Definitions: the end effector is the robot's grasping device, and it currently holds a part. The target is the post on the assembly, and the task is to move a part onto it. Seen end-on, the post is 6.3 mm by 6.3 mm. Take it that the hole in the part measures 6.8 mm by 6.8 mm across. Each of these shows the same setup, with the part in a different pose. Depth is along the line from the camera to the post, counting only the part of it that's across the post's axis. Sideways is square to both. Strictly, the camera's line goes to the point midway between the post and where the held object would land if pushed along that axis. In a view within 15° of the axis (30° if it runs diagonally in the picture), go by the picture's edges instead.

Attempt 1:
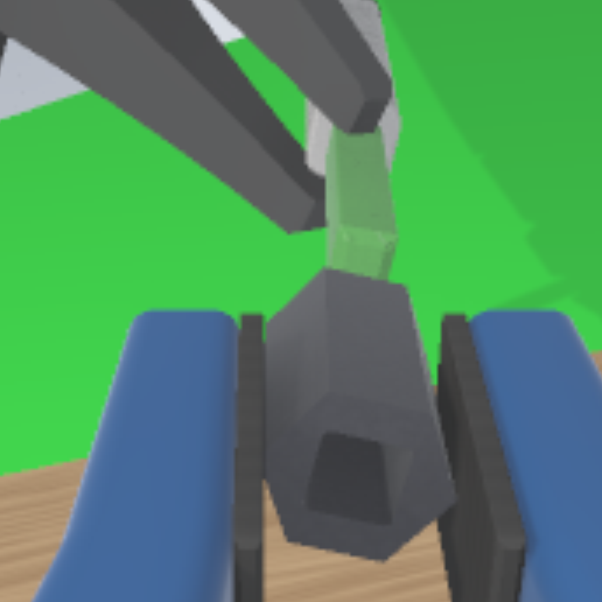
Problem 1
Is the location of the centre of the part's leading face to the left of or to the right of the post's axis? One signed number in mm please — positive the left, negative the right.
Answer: 2.0
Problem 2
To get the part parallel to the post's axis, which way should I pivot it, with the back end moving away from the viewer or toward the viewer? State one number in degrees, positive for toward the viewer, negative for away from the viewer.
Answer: -3
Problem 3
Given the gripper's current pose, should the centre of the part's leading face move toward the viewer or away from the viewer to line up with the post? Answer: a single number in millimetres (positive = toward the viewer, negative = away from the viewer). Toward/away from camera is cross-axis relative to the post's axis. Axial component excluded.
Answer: -0.8
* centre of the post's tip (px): (363, 262)
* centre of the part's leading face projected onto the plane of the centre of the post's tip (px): (343, 256)

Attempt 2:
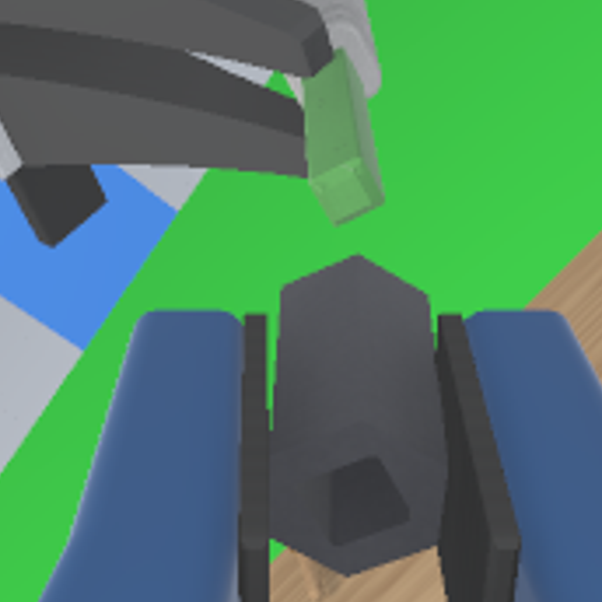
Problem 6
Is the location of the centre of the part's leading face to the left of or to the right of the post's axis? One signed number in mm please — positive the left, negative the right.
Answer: 1.2
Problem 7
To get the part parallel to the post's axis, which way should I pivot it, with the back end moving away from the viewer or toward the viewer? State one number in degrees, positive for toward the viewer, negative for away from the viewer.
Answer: 1
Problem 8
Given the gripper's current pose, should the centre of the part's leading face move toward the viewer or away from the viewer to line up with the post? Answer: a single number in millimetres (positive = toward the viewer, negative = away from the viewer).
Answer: 0.8
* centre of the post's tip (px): (348, 197)
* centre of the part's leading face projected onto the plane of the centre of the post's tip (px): (337, 205)

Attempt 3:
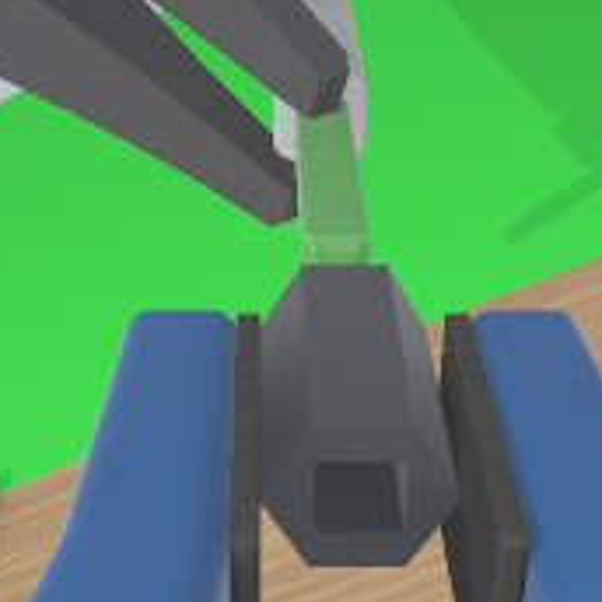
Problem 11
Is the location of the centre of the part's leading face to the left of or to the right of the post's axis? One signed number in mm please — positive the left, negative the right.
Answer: 0.0
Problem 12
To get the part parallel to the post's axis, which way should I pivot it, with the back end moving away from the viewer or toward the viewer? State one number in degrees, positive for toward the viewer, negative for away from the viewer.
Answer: 0
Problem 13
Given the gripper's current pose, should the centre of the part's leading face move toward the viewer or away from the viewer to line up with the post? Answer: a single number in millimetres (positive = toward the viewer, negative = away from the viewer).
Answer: 0.0
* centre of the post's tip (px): (336, 270)
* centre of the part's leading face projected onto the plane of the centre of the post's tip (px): (336, 270)

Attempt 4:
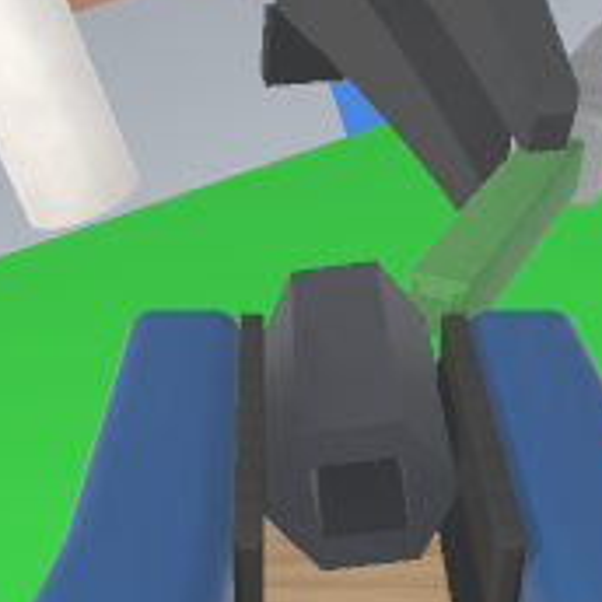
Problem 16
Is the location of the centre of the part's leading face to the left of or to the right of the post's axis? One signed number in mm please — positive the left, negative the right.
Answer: 5.3
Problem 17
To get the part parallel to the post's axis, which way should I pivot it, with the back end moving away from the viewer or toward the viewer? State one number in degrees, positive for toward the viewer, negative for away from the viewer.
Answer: -17
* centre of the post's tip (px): (430, 313)
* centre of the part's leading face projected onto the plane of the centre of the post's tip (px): (371, 294)

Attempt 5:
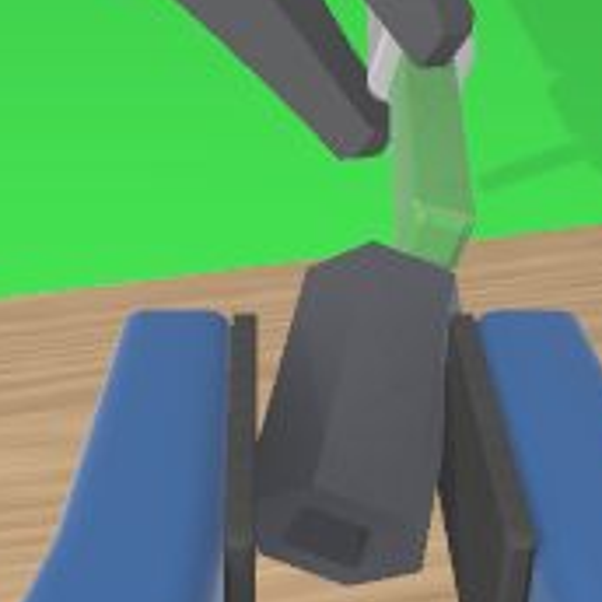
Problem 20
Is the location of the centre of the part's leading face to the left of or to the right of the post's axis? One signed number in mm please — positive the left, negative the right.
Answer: 4.7
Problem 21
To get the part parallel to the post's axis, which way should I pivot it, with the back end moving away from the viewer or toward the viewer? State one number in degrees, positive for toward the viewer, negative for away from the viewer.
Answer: 14
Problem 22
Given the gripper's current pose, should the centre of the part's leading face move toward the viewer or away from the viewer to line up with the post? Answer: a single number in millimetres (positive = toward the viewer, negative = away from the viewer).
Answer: -2.2
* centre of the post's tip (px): (435, 243)
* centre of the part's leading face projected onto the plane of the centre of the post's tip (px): (384, 226)
